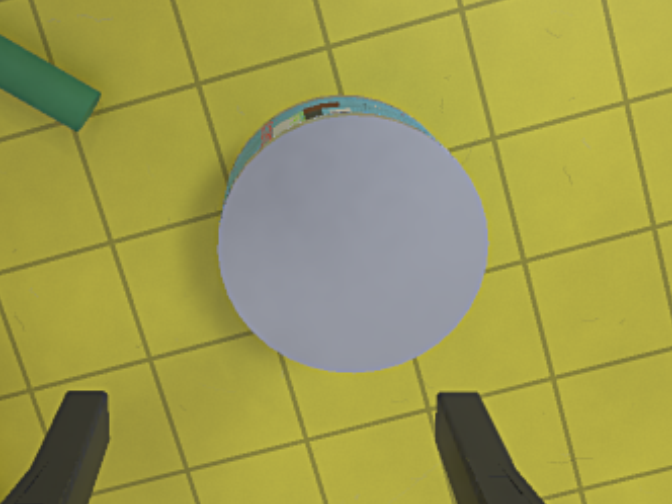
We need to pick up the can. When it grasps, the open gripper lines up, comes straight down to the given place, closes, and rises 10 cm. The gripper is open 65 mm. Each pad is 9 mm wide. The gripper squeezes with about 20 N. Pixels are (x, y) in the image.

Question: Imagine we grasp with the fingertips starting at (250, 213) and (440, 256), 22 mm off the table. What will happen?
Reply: A finger hits the can on the way in.
